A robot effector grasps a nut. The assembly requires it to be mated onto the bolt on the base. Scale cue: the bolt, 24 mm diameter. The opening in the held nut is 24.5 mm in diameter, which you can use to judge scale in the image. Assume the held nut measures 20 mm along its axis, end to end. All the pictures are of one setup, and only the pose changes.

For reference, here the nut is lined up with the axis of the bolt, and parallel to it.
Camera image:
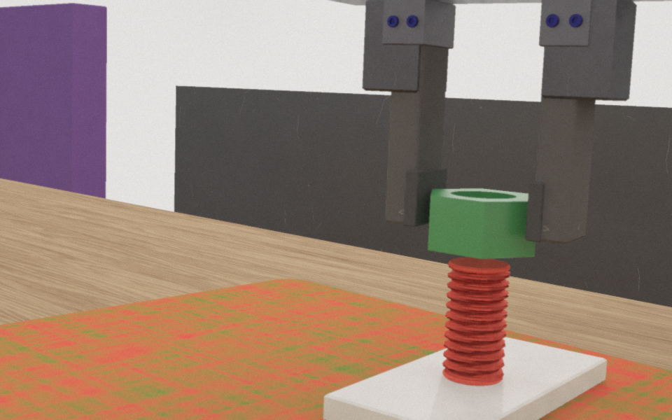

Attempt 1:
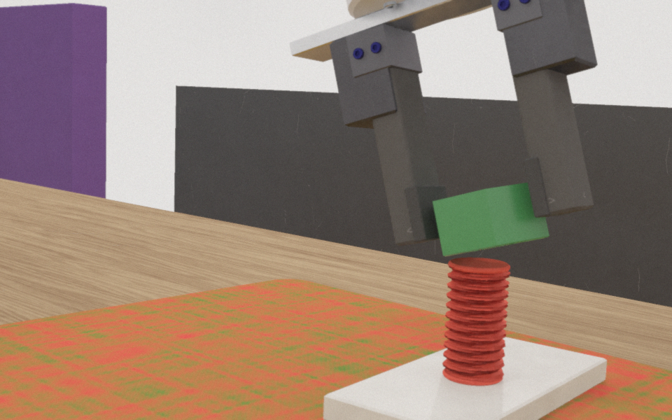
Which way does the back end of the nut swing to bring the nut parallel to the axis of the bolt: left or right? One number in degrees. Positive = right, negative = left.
15

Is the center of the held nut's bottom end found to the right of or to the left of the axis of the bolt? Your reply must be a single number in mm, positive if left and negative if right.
-5.5

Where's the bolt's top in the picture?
[479, 262]

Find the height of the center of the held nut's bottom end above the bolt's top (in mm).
6.7

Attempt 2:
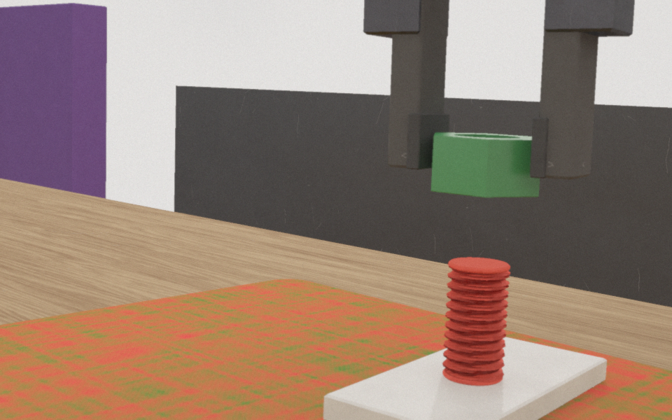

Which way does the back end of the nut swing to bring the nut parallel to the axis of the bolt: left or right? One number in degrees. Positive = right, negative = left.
0

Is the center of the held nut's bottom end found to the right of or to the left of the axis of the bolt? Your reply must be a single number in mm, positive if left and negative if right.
0.0

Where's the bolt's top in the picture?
[479, 262]

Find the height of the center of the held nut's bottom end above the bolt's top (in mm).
27.2

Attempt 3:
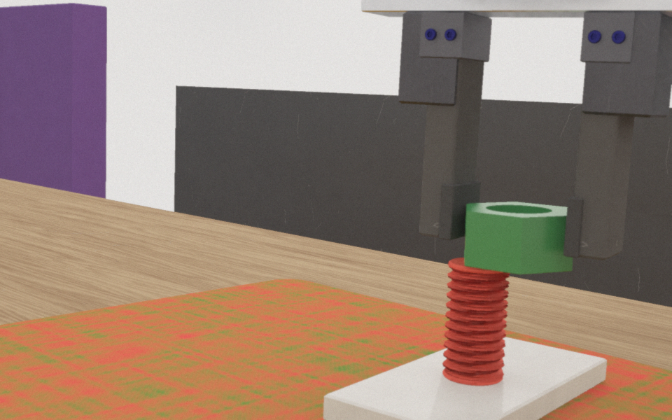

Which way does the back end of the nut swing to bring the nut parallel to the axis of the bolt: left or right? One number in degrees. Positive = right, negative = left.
1

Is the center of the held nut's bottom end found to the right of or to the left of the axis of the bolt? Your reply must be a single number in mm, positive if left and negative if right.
-13.6

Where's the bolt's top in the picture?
[479, 262]

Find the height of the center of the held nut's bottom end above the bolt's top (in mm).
0.7

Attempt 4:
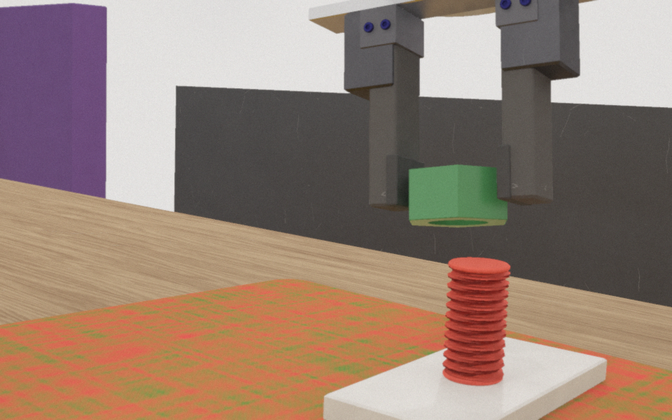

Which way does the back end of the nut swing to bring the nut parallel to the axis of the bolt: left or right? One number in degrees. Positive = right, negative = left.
4

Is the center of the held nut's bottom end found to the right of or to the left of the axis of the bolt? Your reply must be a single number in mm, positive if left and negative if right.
9.2

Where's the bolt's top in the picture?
[479, 262]

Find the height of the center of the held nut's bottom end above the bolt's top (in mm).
10.8

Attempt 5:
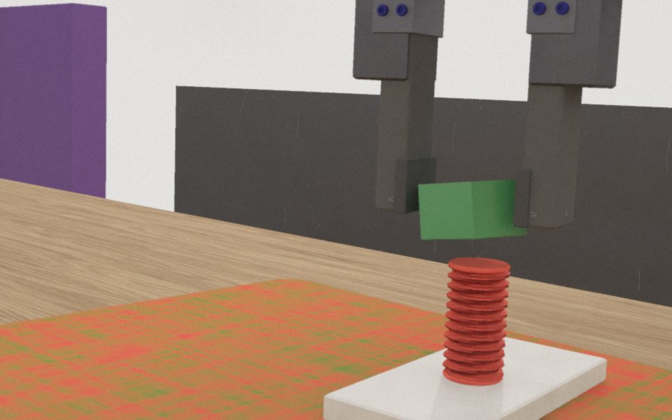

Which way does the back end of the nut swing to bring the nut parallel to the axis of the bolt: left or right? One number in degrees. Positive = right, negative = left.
6

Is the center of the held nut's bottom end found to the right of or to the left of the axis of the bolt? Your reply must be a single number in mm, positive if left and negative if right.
2.9

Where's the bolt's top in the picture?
[479, 262]

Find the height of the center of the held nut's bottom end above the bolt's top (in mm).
9.7
